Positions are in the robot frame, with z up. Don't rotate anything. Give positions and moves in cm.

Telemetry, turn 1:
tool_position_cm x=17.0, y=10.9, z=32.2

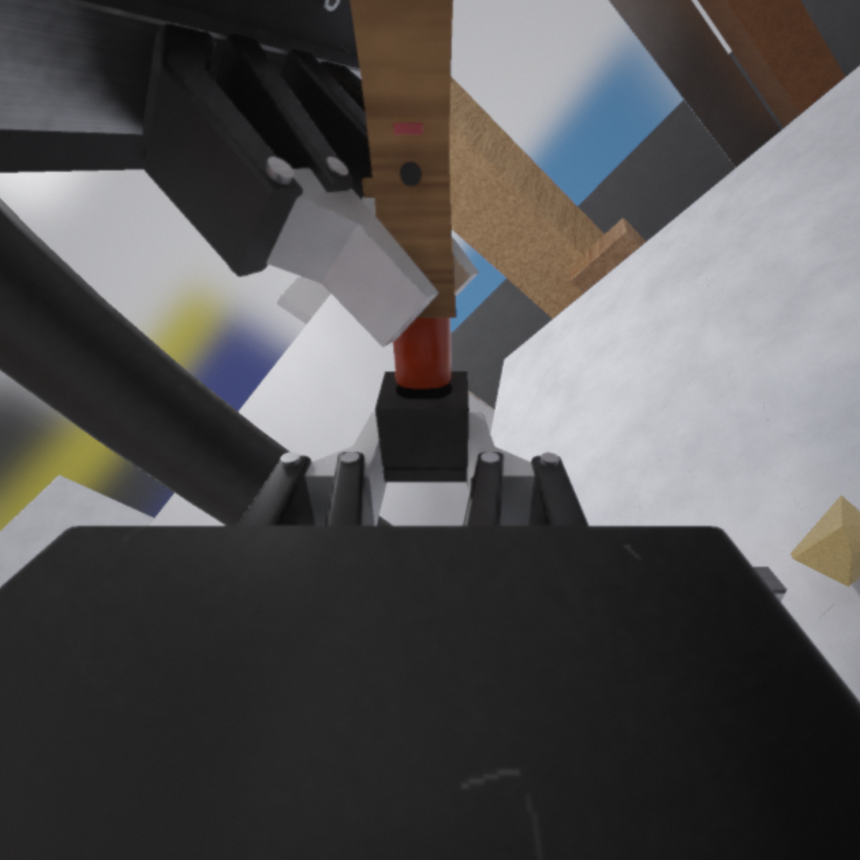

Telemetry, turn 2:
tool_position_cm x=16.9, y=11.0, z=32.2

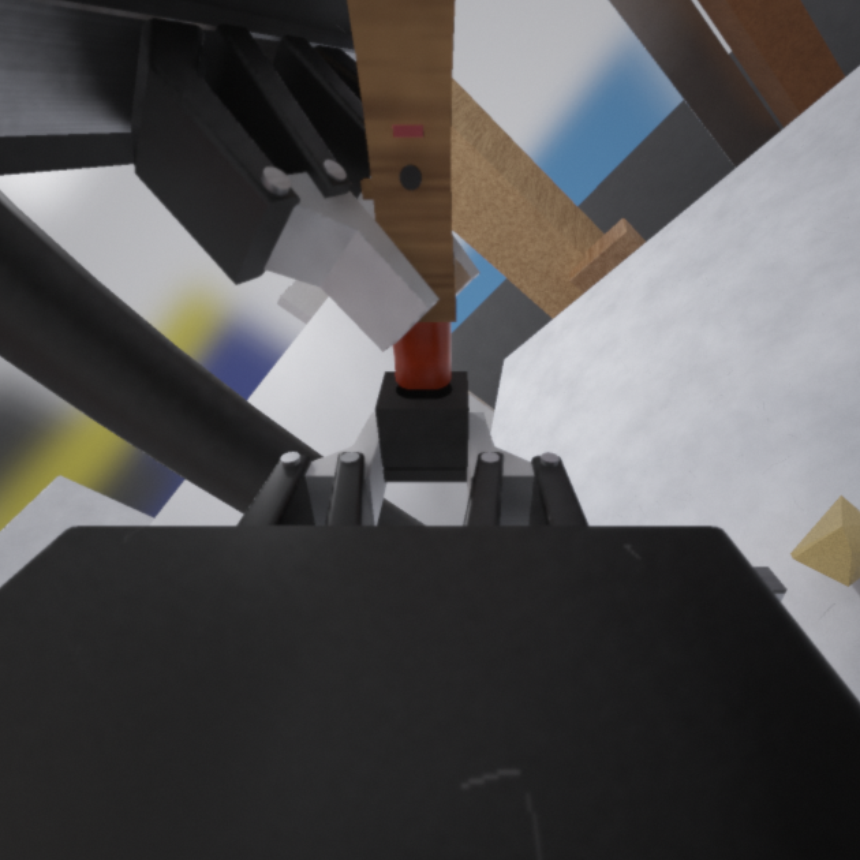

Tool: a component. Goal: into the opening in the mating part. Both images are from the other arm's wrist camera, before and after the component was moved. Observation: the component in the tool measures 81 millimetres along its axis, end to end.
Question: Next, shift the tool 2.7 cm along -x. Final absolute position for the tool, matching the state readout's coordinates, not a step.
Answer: x=14.2, y=11.0, z=32.2
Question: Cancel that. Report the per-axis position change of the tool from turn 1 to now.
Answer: x=-0.1, y=0.1, z=0.0
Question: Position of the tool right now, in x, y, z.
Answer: x=16.9, y=11.0, z=32.2
